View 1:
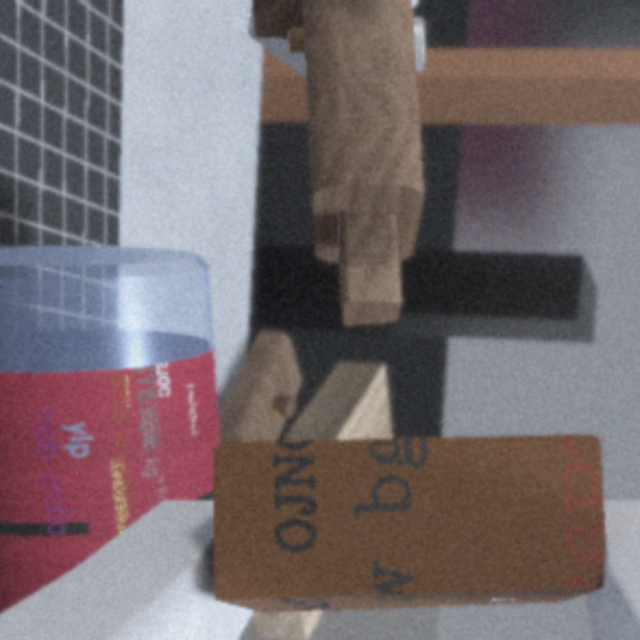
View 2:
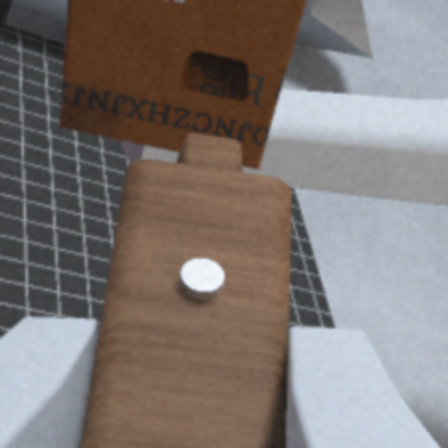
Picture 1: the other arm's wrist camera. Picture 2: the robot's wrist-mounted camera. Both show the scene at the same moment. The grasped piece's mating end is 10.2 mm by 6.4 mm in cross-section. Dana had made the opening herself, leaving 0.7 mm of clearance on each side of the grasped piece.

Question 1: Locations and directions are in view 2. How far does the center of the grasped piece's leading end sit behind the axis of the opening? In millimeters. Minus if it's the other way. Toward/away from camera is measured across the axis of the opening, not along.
1.9
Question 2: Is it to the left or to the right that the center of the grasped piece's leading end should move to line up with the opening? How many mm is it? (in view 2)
left, 0.9 mm
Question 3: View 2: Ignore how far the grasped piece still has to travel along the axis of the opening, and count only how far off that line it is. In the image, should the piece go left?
Yes
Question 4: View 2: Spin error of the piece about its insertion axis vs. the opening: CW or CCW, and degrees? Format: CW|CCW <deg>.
CCW 3
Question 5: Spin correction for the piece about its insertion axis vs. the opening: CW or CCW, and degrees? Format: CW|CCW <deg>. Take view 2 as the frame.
CW 3
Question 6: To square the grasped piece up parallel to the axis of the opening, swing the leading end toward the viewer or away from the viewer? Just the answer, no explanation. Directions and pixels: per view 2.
away
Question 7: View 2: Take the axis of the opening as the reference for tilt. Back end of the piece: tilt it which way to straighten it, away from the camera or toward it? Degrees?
Toward the camera, 2°
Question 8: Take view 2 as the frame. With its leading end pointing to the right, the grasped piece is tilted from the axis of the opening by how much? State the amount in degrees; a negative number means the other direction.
-2
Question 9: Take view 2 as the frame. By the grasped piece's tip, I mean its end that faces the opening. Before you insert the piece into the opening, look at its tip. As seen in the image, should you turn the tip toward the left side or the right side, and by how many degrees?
The right side, 2 degrees
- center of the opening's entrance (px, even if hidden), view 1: x=392, y=455
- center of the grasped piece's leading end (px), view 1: x=371, y=313
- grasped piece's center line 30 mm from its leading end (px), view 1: x=357, y=53
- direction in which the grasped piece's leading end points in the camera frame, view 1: [0.06, 1.00, -0.07]
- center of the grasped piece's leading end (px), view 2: x=211, y=151
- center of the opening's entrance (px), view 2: x=216, y=75
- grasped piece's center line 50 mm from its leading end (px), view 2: x=185, y=430
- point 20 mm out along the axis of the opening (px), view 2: x=204, y=158
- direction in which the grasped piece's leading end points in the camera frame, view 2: [0.02, -0.81, 0.58]
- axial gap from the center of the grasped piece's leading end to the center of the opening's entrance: 16.0 mm
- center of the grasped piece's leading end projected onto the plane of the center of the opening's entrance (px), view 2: x=220, y=86
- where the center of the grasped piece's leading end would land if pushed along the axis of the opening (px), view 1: x=375, y=454
